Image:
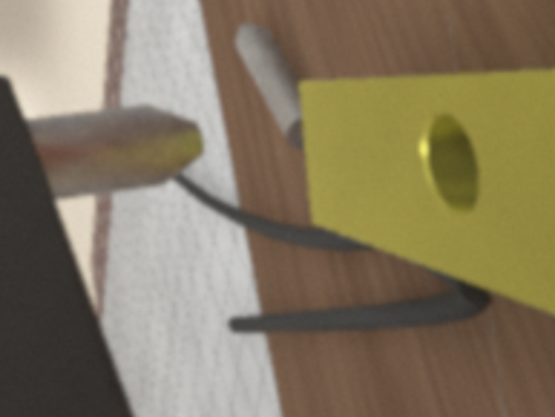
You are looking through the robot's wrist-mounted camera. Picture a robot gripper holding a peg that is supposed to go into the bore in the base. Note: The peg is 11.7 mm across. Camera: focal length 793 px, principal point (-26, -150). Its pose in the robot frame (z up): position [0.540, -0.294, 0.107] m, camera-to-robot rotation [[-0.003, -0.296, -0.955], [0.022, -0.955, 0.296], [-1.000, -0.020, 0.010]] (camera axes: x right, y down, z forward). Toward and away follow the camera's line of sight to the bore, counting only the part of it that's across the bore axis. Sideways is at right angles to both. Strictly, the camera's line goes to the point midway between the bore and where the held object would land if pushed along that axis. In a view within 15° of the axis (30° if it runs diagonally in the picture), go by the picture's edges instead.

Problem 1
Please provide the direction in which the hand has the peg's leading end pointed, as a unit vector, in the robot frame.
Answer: [-0.16, 0.13, -0.98]
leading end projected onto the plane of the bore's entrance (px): (432, 144)
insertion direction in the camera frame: [1.00, 0.02, -0.01]
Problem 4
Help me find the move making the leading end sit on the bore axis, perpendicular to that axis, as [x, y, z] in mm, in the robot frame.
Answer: [3.7, -2.4, 0.0]
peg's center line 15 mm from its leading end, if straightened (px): (97, 136)
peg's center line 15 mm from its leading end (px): (102, 150)
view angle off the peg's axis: 66°
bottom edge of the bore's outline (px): (457, 212)
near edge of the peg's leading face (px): (203, 138)
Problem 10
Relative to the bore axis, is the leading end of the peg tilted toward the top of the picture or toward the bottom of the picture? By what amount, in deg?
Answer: 8° up
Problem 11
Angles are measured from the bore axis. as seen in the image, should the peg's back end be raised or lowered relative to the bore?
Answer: it should be raised.
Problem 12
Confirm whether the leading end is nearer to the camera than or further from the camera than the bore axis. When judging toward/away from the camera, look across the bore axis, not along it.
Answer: further
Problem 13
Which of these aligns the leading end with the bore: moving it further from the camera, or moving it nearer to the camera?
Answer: nearer
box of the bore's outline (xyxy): [423, 115, 476, 213]
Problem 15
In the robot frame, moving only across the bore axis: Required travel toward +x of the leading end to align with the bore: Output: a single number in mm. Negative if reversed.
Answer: 3.7
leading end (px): (196, 138)
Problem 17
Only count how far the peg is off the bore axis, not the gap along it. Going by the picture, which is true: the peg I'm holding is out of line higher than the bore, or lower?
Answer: higher
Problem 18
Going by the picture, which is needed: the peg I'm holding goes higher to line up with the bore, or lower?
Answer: lower
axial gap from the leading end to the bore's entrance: 35.8 mm
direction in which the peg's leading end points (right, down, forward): [0.98, -0.05, 0.18]
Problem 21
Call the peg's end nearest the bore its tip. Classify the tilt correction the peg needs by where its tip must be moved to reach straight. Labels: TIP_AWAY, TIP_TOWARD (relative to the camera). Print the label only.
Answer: TIP_TOWARD
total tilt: 12°
